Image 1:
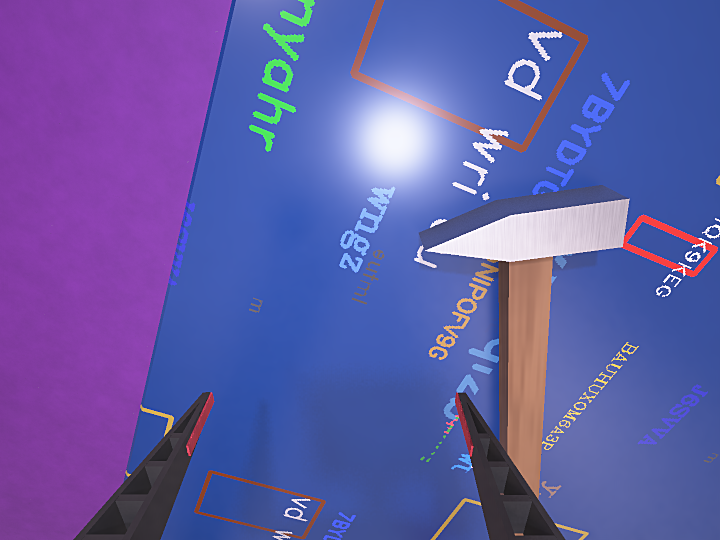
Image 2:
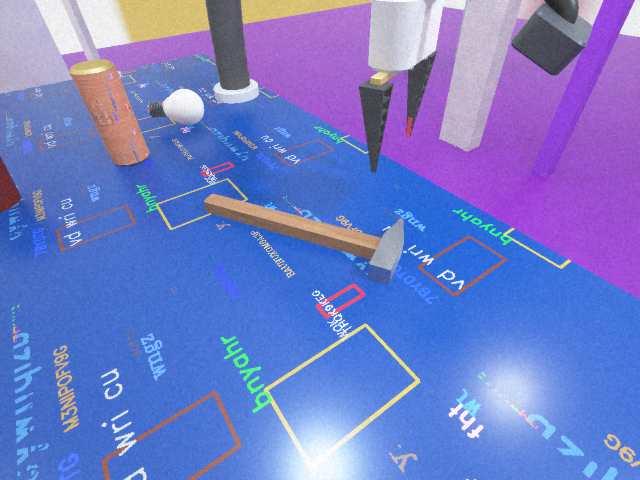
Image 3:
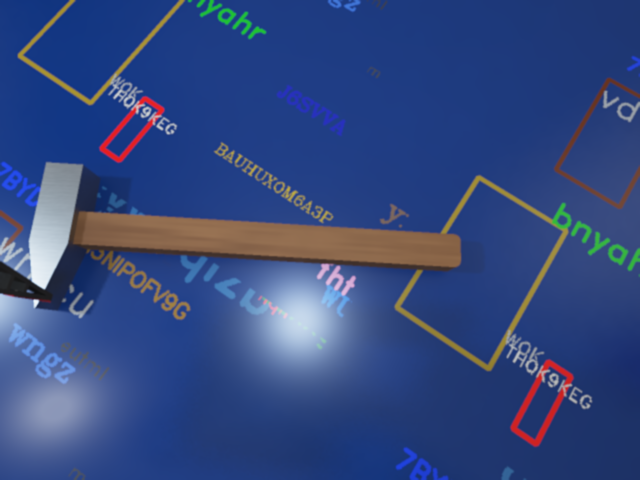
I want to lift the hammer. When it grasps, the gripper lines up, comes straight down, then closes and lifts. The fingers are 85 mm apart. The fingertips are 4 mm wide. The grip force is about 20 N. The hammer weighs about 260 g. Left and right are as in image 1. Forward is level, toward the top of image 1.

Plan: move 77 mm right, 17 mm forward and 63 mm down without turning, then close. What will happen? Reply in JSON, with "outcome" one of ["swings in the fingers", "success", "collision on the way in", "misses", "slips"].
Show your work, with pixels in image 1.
Open fingertips: [415, 274] and [597, 274]
Their height above the table: 7 mm
Way in: clear.
The fingers overlap it by 8 mm from their tips.
Width at the pads: 19 mm
Once gripped, the pads press on it about 5° from head-on.
Weight: about 260 g
Center of mass: [531, 262], 8 mm horizontally from the middle of where it's gripped
The pads can hold that.
Answer: {"outcome": "success"}

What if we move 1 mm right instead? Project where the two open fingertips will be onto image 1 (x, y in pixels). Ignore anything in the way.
[215, 396] and [456, 397]

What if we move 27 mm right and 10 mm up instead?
[286, 419] and [544, 419]

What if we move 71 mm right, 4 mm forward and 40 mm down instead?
[405, 324] and [602, 324]

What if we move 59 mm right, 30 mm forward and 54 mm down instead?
[377, 254] and [573, 254]
